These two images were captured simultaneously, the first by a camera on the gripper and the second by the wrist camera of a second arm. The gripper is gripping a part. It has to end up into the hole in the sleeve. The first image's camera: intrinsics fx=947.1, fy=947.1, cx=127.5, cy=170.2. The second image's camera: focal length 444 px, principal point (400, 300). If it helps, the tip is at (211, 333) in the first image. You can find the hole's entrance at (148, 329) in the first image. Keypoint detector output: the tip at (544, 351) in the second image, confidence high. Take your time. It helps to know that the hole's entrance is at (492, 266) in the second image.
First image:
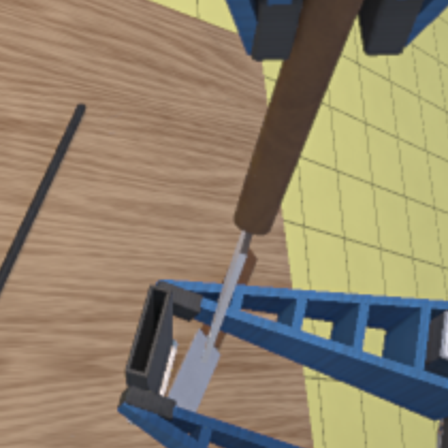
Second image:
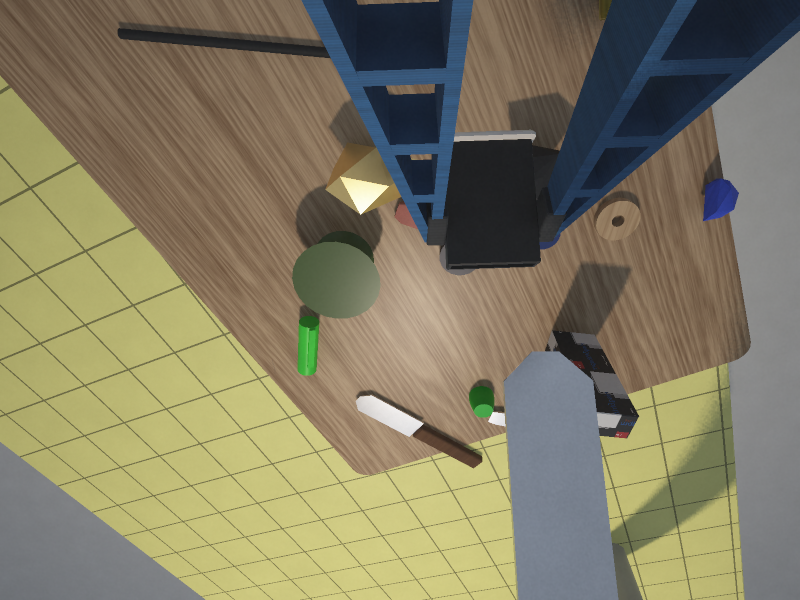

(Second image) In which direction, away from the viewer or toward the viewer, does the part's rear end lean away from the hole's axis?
Toward
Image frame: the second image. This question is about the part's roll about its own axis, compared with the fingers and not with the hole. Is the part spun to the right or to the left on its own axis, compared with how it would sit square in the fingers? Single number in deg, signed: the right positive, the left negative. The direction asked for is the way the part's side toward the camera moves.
19
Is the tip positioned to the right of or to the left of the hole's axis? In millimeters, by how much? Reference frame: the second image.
Right, 13.5 mm
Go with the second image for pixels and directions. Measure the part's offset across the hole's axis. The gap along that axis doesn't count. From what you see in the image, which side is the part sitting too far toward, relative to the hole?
The right
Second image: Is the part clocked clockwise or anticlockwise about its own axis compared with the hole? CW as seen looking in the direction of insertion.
Clockwise
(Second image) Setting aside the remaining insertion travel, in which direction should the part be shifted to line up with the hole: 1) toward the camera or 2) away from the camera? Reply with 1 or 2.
2
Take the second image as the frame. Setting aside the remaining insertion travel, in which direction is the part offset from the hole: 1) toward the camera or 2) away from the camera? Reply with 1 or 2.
1
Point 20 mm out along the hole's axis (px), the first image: (146, 301)
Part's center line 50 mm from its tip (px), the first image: (242, 247)
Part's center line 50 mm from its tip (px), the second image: (563, 553)
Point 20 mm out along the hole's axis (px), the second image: (496, 326)
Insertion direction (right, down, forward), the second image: [-0.03, -0.99, 0.14]
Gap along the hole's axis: 28.8 mm
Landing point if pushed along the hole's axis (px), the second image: (537, 249)
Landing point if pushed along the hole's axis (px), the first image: (208, 371)
